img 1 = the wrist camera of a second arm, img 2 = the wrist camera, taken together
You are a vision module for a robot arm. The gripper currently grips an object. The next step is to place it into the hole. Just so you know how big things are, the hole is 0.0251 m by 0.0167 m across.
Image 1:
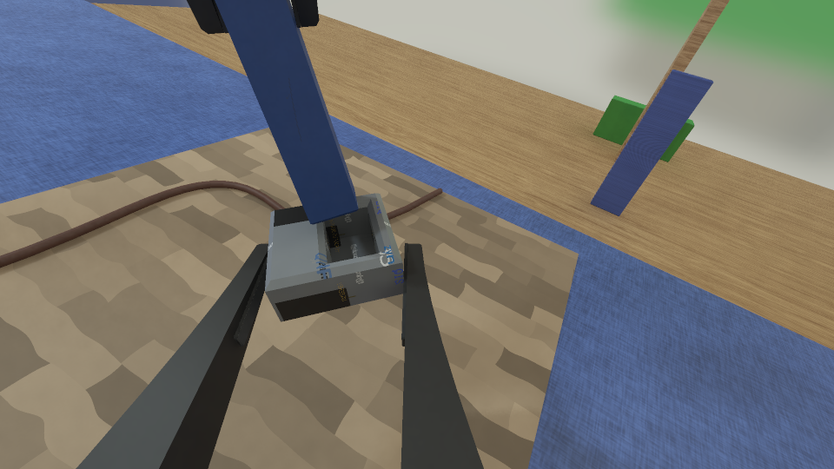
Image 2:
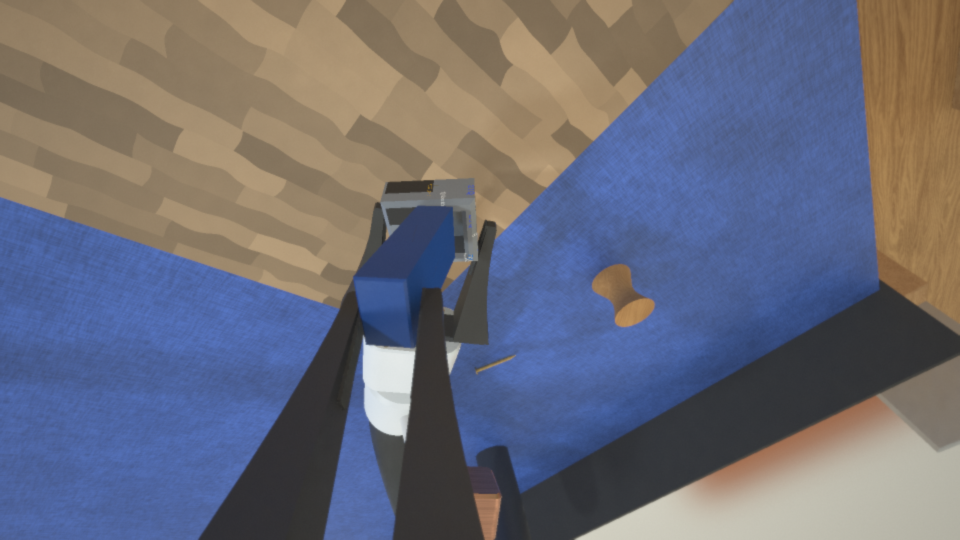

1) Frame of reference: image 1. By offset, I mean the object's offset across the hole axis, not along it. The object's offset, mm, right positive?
-3 mm
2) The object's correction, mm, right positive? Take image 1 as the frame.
3 mm
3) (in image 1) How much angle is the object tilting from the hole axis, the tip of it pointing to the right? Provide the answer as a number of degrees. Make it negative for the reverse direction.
7.6
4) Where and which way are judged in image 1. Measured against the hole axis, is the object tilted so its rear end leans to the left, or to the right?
Left
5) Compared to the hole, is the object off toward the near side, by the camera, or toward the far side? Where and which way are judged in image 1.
Toward the far side, 7 mm.
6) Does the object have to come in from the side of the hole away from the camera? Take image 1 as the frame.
Yes
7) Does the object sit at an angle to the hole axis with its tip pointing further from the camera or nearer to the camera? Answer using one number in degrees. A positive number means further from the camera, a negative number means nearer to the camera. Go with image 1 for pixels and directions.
-18.9
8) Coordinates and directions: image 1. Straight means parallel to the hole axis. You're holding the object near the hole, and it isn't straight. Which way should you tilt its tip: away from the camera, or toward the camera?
away
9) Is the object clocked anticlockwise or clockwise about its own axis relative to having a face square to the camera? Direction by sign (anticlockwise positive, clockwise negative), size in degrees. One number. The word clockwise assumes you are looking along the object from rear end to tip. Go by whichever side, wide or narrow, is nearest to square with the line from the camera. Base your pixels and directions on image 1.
-6.1
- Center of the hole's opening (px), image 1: (348, 228)
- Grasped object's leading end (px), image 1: (335, 206)
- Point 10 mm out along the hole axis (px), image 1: (343, 205)
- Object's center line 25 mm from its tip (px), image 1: (307, 134)
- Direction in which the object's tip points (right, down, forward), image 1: [0.23, 0.87, 0.44]
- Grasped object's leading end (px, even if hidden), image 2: (437, 231)
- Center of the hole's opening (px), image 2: (445, 236)
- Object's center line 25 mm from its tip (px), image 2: (422, 254)
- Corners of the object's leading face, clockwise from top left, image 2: (419, 206), (451, 207), (453, 254), (424, 253)
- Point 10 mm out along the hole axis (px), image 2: (444, 251)
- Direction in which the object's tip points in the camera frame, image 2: [0.13, -0.45, 0.88]
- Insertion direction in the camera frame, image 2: [-0.02, -0.71, 0.70]
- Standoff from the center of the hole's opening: 5 mm
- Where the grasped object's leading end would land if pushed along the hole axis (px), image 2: (437, 224)
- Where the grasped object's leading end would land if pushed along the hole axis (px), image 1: (337, 216)
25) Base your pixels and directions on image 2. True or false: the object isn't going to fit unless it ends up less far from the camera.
False
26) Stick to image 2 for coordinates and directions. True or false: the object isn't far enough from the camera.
True
